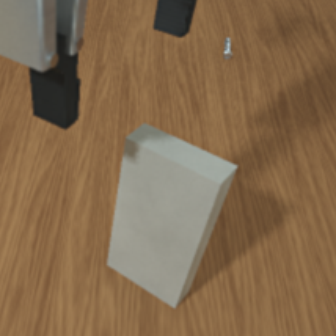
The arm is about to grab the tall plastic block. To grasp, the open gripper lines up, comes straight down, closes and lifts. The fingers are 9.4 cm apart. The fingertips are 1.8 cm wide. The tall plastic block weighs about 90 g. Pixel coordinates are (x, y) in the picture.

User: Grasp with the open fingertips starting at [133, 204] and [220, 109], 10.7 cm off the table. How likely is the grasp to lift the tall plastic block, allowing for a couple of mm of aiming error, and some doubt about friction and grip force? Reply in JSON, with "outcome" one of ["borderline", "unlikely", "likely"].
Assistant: {"outcome": "borderline"}
